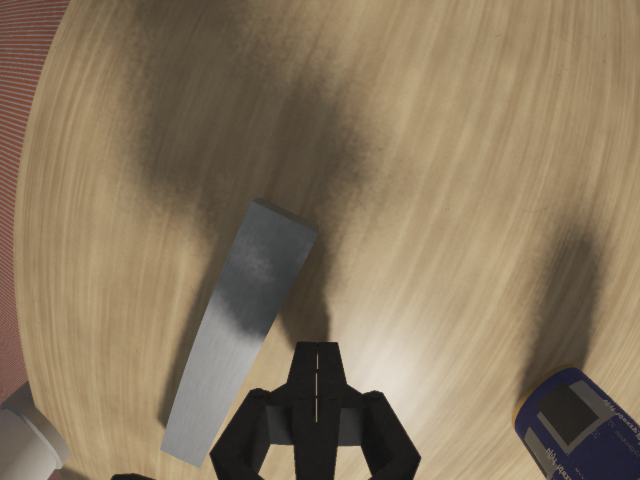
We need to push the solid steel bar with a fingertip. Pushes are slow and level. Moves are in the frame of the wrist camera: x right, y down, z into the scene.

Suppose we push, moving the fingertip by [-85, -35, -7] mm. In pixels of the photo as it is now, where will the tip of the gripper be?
[141, 287]

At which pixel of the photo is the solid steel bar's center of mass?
[217, 367]

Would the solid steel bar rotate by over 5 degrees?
Yes
